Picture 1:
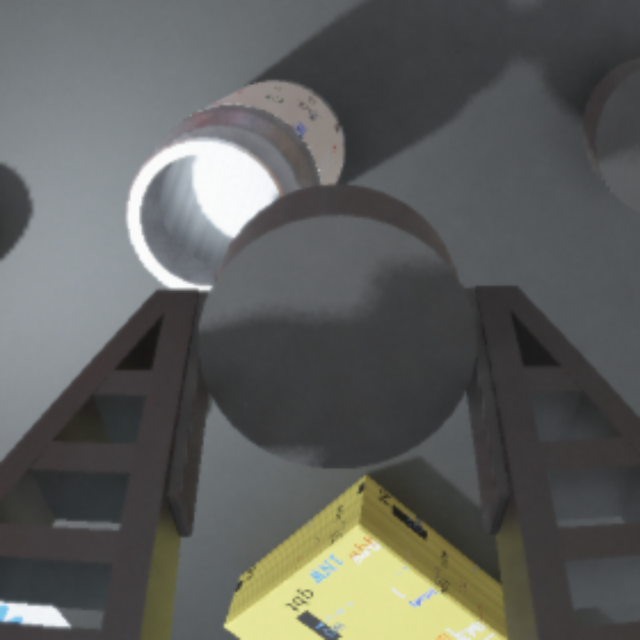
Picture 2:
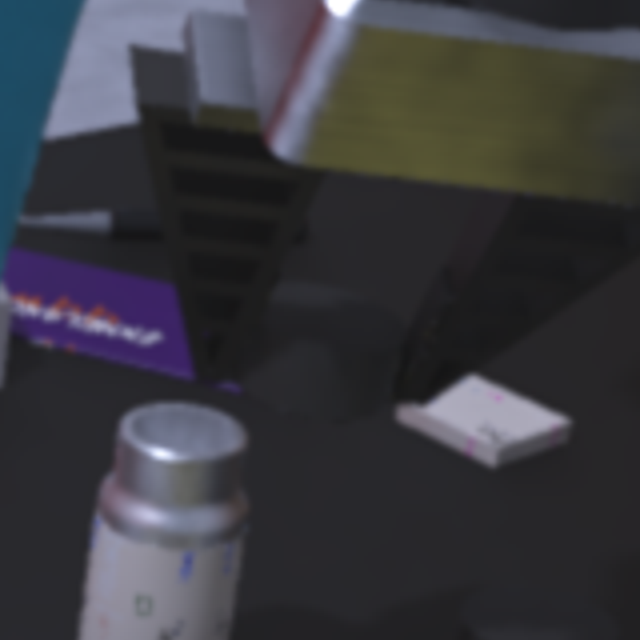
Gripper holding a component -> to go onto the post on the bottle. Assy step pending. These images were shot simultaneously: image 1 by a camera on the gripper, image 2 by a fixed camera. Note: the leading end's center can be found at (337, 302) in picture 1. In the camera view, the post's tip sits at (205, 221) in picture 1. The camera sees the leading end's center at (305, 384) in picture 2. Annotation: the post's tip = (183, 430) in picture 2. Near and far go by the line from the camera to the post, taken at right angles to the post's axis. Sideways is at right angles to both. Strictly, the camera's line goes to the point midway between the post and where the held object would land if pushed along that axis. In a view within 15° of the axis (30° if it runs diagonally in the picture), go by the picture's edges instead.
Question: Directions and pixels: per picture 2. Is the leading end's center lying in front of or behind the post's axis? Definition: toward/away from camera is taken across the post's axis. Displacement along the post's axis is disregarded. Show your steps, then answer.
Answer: Picture 2: leading end at (305, 384), post at (183, 430)
Picture 1: leading end at (337, 302), post at (205, 221)
Let g be the gap along the axis, d the offset away from picture 2's camera, and s the offset to the right in picture 2
s ≈ 20.4 mm
In picture 2 it looks 10.8 mm out along the axis: 0.9 g + 0.43 d - 0.01 s = 10.8
In picture 1 it looks -3.9 mm out along the axis: 0.37 g - 0.8 d - 0.46 s = -3.9
Solving: g = 12.7 mm, d = -1.0 mm
So: in front
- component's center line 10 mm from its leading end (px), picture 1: (337, 336)
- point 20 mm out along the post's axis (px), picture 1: (160, 269)
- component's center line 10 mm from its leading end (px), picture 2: (320, 335)
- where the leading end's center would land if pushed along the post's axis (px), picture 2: (295, 446)
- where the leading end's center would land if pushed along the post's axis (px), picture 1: (347, 269)
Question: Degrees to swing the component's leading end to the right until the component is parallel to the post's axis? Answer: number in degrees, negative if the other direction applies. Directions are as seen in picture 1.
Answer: +6
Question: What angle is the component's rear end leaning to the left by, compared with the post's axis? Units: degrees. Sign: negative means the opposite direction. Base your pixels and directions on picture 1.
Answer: -6
